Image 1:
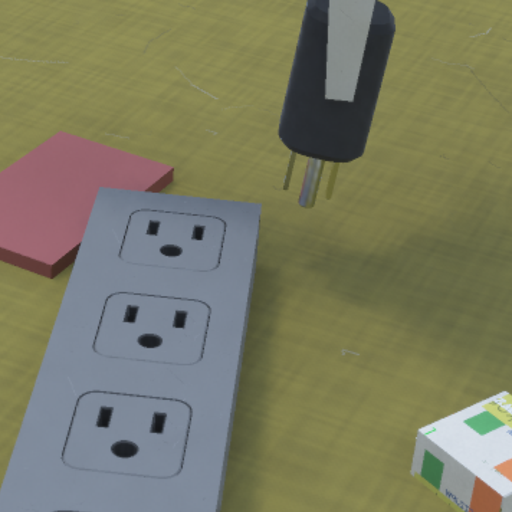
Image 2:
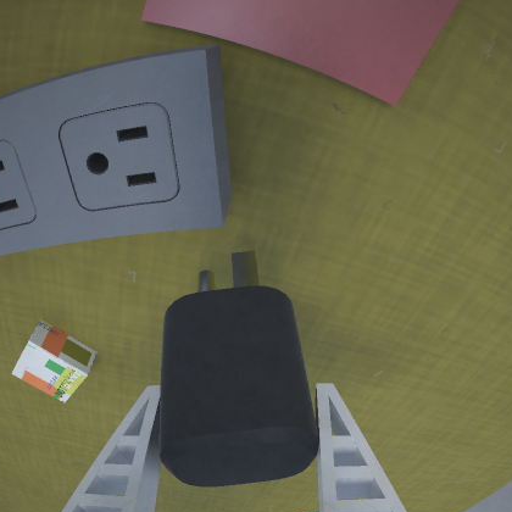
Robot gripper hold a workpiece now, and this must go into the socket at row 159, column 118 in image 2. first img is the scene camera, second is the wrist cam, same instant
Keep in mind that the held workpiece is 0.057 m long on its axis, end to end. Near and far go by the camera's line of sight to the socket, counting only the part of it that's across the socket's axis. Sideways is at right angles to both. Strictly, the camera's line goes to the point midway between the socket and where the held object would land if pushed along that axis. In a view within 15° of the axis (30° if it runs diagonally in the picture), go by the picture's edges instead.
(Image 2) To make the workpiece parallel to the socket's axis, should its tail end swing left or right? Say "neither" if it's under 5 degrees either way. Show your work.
Tip at (226, 272)
50 mm back along its center line: (238, 435)
If it were straight, that would be at (201, 422)
The difference has a component of 42.0 px right
At about 4.72 px/mm, that's 42.0 / 4.72 = 8.9 mm
Its tail end leans asin(8.9 / 50) = 10° that way, so its tip points left
Answer: left

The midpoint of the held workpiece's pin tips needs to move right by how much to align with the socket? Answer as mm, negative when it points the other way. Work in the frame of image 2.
-40.0

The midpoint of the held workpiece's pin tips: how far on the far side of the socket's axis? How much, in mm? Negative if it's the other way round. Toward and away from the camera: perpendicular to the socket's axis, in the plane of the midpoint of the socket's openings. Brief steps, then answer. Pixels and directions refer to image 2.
Image 2: tip at (226, 272), socket at (118, 159)
Image 1: tip at (306, 197), socket at (173, 239)
Let g be the gap along the axis, d the offset away from image 2's camera, and s the offset to the right in image 2
s ≈ 40.0 mm
In image 2 it looks 1.7 mm out along the axis: 0.47 g + 0.81 d - 0.34 s = 1.7
In image 1 it looks 14.2 mm out along the axis: 0.85 g - 0.32 d + 0.41 s = 14.2
Solving: g = 3.7 mm, d = 16.7 mm
Answer: 16.7

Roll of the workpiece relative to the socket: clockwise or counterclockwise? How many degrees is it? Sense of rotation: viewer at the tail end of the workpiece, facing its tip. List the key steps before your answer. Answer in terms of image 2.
Across its tip, its midline runs from (198, 276) to (256, 269)
Matched to the socket, that would run from (198, 276) to (256, 269)
So it's rolled about 0°
Answer: 0 degrees

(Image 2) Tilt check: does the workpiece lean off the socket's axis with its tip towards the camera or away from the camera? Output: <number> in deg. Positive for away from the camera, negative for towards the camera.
-2

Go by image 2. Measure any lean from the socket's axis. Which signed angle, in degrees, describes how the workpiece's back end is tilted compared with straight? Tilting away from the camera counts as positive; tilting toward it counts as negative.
+2°
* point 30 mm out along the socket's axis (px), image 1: (178, 143)
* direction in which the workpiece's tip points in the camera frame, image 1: [-0.20, 0.86, 0.46]
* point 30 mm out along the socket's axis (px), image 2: (68, 214)
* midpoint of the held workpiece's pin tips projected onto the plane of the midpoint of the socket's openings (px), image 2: (228, 265)
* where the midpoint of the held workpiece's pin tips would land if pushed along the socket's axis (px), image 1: (305, 208)
